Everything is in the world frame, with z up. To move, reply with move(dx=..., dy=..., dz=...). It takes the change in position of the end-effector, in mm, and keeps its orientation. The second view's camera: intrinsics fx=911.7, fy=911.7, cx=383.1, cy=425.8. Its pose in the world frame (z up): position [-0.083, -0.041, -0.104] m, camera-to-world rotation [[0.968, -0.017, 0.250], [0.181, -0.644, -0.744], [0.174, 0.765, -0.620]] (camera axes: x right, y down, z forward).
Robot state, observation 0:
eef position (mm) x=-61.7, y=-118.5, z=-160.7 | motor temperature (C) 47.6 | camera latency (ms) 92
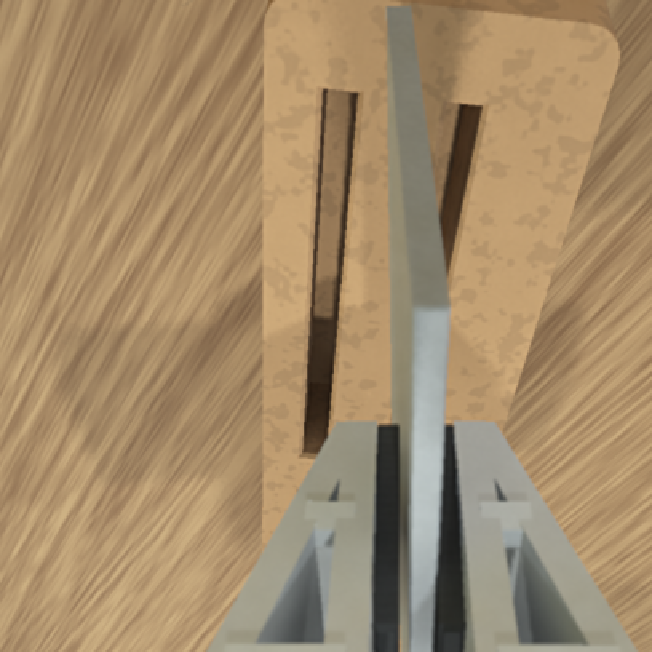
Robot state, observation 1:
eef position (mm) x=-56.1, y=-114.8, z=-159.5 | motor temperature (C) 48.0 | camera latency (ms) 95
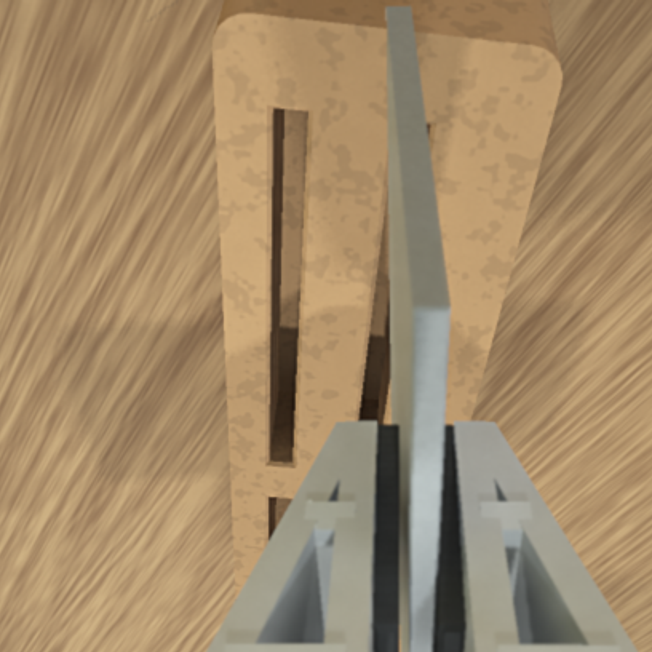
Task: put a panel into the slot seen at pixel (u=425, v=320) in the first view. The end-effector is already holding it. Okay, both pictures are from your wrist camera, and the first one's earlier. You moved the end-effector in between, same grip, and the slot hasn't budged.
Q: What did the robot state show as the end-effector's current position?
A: x=-56.1, y=-114.8, z=-159.5
